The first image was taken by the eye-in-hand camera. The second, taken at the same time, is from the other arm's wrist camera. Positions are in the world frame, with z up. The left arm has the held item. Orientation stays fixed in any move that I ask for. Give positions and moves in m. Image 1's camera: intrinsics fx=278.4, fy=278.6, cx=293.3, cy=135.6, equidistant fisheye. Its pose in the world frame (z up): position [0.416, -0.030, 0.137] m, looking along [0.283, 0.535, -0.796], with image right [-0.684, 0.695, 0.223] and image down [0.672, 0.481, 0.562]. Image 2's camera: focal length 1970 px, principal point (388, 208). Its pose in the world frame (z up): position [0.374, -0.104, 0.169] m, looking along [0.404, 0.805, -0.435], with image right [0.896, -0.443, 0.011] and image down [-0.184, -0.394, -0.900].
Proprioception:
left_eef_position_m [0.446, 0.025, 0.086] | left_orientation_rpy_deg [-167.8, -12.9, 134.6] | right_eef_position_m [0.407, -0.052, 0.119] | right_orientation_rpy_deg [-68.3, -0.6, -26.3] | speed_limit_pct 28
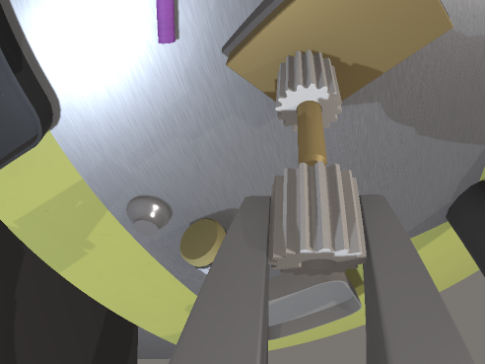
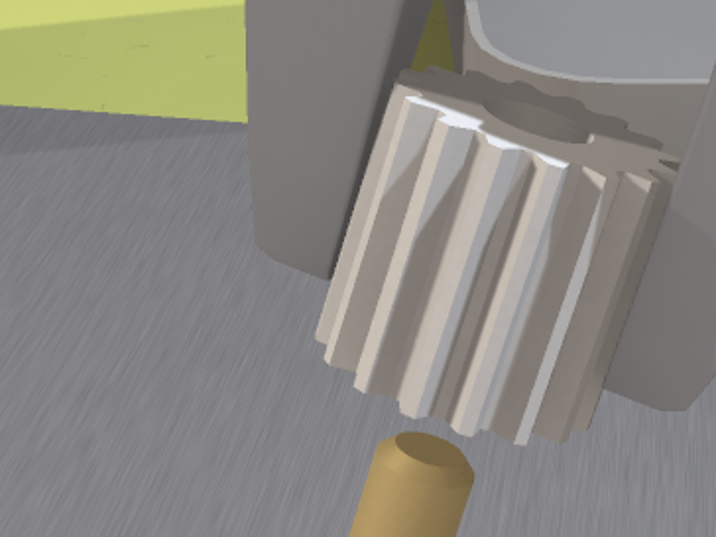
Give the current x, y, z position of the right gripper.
[0.407, -0.052, 0.119]
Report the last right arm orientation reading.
[-68.3, -0.6, -26.3]
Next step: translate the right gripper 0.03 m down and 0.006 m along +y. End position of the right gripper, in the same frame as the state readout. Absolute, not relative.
[0.407, -0.046, 0.089]
